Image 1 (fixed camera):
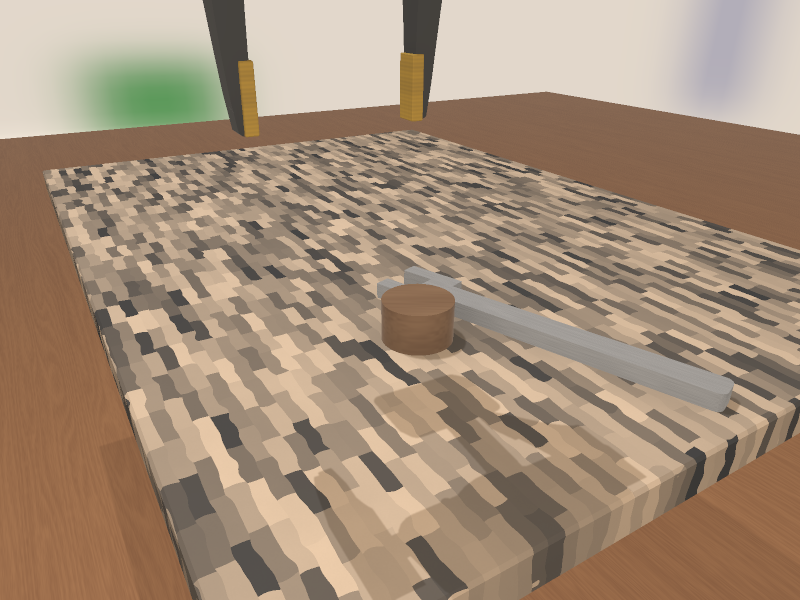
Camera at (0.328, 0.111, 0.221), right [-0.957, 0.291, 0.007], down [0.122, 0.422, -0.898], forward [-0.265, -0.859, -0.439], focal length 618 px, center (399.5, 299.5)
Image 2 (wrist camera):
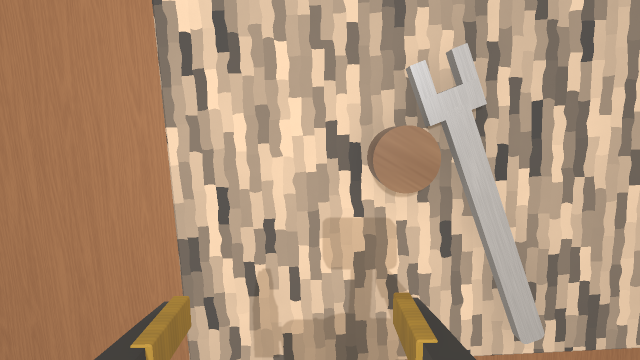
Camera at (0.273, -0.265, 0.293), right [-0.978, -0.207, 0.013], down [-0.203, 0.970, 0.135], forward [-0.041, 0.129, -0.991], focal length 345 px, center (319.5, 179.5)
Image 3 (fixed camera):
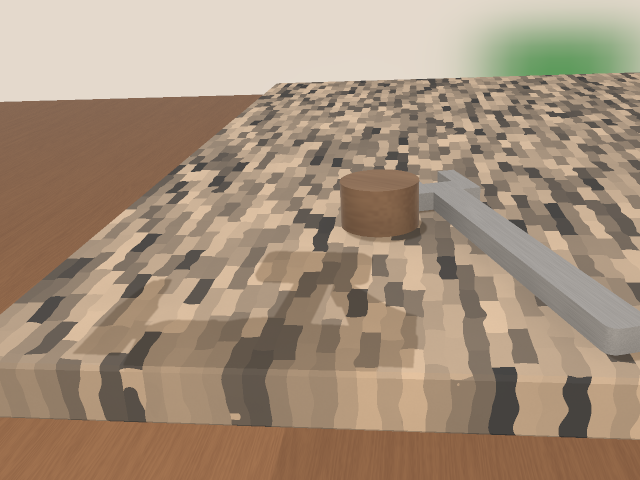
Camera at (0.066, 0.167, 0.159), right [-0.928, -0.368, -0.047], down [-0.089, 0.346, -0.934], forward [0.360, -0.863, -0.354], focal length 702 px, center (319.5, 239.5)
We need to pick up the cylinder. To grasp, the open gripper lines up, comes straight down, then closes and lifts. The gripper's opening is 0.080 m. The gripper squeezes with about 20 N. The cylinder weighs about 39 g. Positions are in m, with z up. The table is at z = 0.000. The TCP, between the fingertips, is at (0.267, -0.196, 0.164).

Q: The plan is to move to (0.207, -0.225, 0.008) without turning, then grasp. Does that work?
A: No.

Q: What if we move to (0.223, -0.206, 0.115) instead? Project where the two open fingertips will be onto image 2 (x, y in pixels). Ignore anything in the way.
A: (308, 262) and (456, 260)

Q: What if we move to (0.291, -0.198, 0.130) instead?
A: (170, 261) and (332, 259)

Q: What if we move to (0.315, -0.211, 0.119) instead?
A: (136, 220) and (291, 218)
